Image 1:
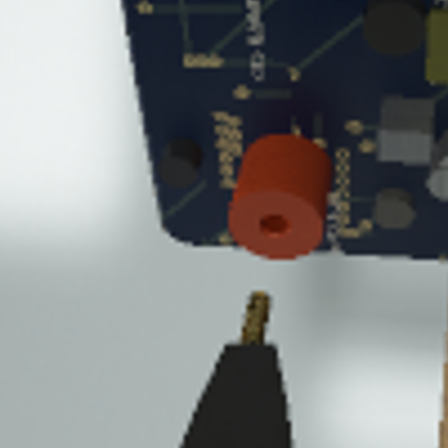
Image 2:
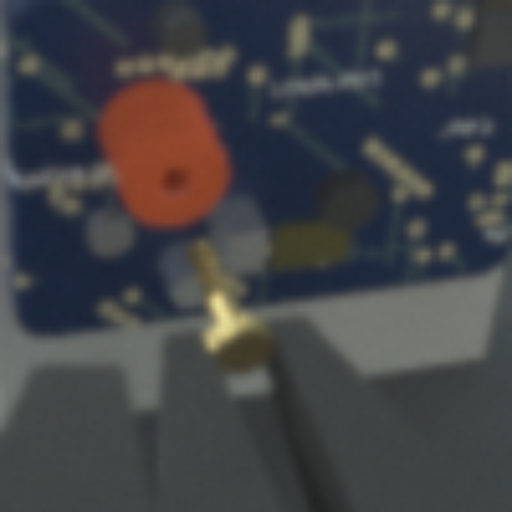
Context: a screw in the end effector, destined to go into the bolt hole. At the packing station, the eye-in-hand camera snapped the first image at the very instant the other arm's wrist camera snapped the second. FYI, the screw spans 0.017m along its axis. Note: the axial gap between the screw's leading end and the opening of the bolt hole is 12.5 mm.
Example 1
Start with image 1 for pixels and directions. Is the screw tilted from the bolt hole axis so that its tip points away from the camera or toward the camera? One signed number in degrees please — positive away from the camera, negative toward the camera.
0
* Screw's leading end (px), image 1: (260, 298)
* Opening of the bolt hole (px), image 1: (275, 226)
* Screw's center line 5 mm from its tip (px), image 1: (254, 328)
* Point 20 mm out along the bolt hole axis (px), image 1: (251, 342)
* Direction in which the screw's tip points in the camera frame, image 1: [0.10, -0.80, 0.59]
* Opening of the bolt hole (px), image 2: (175, 183)
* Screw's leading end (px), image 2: (199, 250)
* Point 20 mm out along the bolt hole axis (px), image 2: (221, 292)
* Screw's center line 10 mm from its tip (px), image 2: (223, 307)
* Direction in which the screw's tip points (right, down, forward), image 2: [-0.29, -0.71, 0.65]
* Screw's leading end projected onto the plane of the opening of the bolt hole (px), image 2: (171, 183)
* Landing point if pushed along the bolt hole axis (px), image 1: (275, 229)
